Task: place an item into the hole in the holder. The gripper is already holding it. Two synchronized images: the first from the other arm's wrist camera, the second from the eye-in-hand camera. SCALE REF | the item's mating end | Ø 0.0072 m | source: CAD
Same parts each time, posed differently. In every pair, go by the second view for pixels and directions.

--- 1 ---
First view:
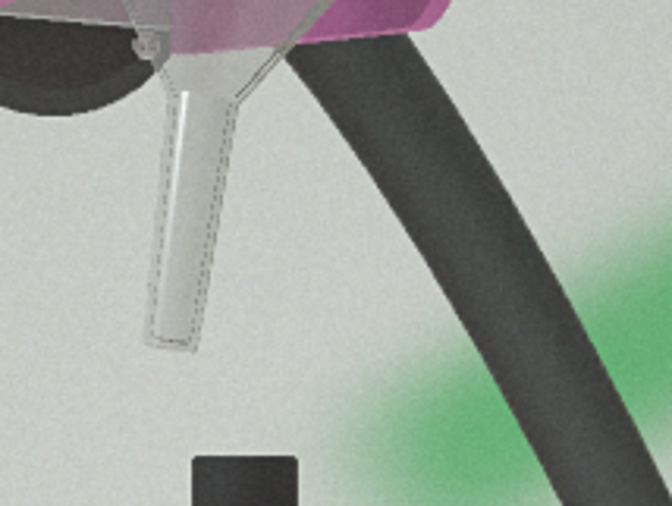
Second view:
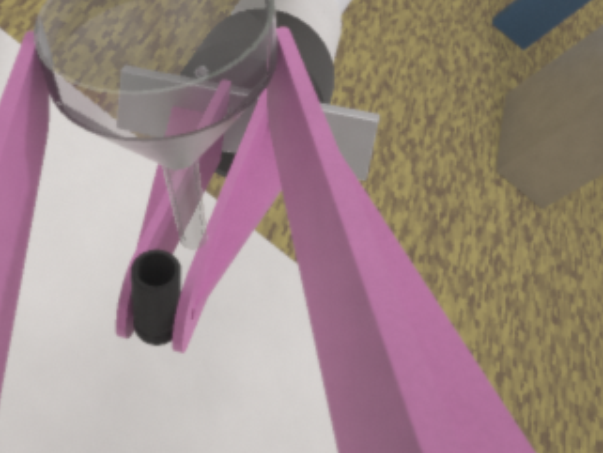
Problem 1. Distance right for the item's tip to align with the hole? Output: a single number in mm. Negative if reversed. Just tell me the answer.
-8.2

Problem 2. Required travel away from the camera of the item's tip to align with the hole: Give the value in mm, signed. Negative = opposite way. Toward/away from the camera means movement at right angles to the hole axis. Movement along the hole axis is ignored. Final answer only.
-0.3

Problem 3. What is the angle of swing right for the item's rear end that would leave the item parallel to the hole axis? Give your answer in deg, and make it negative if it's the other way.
+7.6

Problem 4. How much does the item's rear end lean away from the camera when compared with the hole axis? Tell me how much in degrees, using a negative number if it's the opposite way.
+3.1
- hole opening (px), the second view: (155, 269)
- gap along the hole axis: 11.1 mm

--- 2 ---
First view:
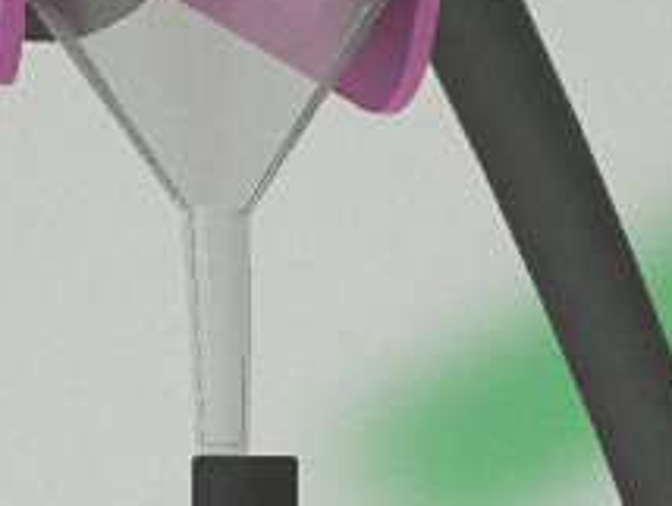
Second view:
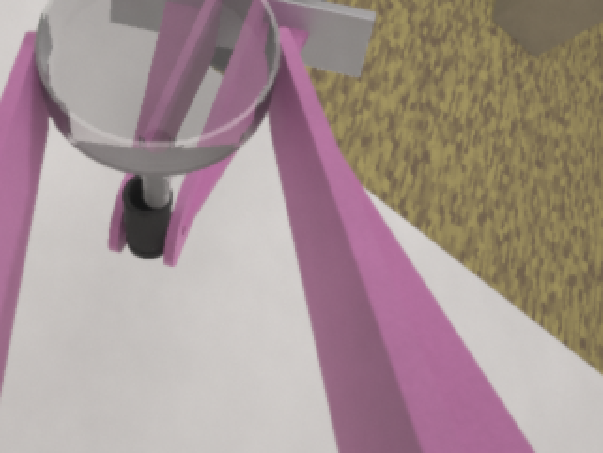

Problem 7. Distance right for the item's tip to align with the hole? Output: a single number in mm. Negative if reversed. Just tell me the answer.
-2.1

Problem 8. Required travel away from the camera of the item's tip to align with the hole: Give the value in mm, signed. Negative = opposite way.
+0.9

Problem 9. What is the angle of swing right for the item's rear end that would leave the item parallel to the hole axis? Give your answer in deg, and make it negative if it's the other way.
-0.7

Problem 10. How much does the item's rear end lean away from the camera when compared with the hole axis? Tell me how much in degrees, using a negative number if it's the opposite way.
-2.6
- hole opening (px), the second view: (147, 193)
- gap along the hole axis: 0.3 mm
